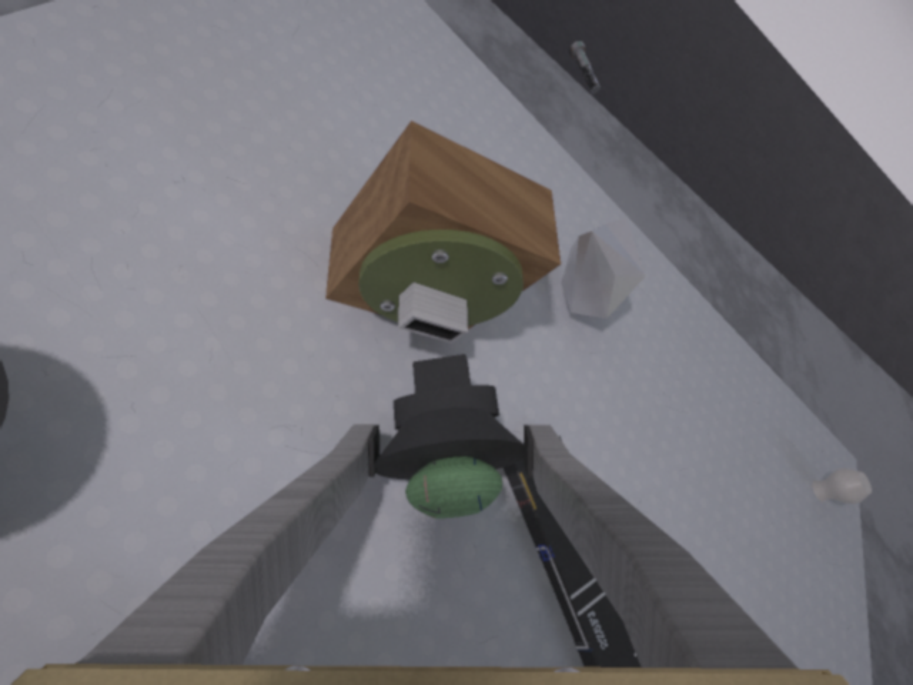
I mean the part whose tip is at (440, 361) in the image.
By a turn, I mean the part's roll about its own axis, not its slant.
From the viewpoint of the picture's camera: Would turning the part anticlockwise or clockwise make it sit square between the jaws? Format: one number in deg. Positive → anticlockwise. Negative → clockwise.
-6
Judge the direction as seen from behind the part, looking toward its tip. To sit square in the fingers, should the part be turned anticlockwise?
No
